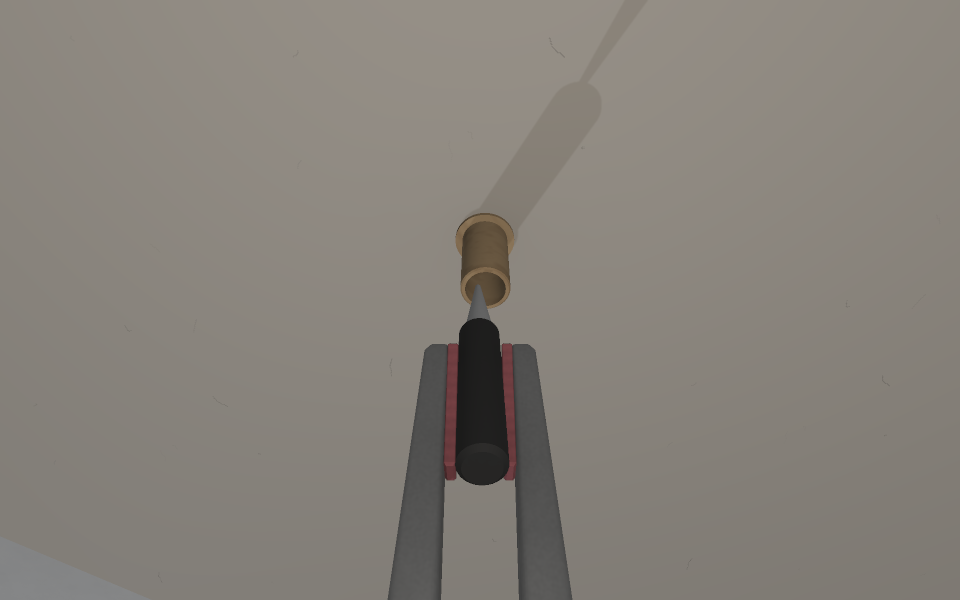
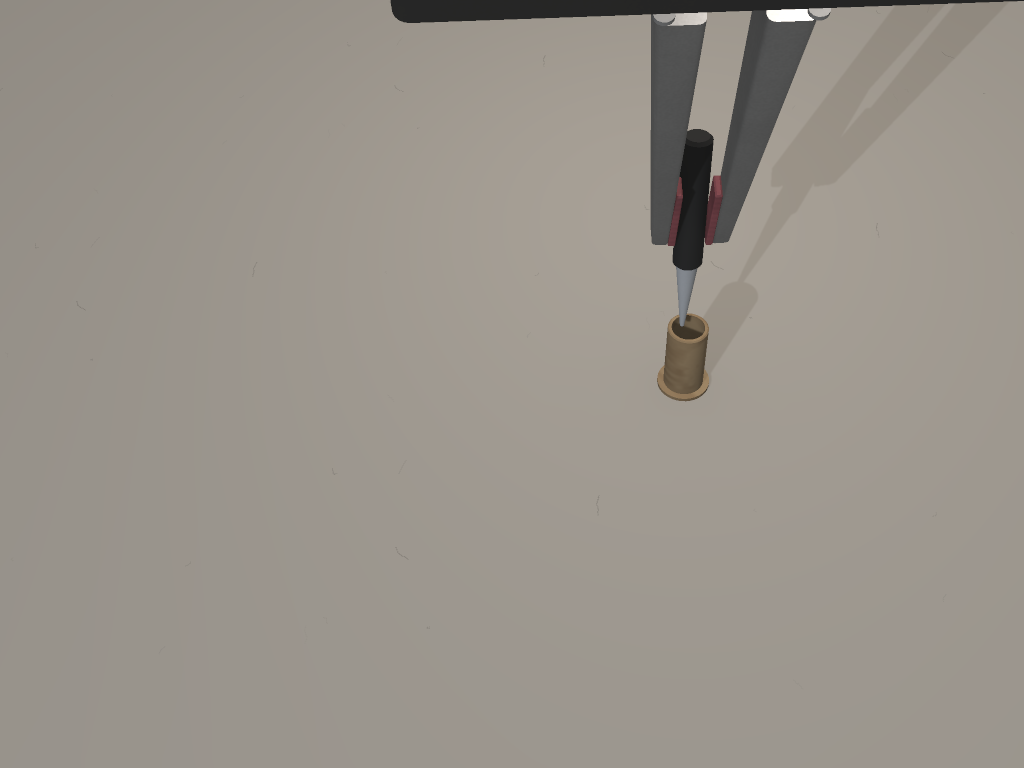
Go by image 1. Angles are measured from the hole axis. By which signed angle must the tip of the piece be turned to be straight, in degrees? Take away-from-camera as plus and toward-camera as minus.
-8°
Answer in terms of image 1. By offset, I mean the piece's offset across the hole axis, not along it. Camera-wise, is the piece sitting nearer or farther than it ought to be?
nearer
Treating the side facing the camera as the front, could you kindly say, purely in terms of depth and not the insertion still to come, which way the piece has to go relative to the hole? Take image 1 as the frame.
Toward the back
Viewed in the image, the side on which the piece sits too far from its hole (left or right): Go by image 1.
Left
